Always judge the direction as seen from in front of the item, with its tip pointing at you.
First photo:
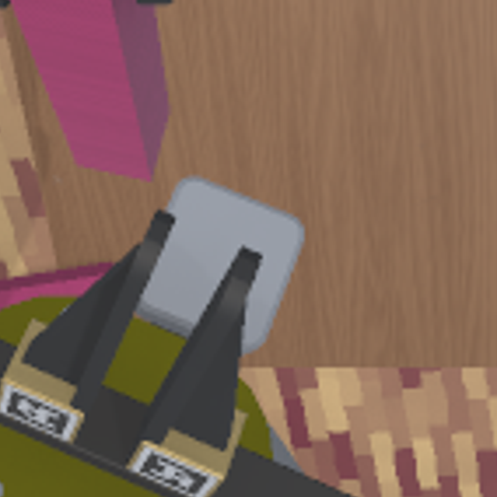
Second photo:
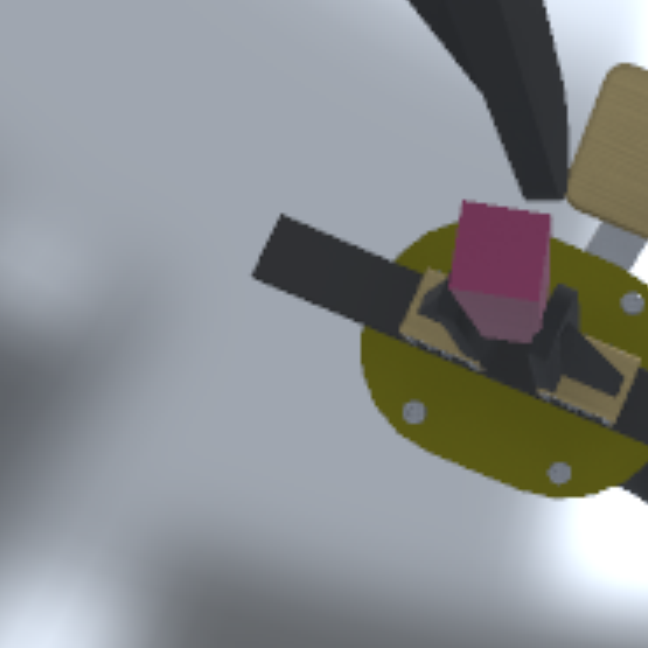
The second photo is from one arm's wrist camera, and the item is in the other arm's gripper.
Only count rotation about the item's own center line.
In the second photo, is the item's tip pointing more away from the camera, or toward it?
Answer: Toward
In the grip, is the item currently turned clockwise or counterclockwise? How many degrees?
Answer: Counterclockwise, 15°
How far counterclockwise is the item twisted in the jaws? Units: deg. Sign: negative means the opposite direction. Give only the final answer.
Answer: 15
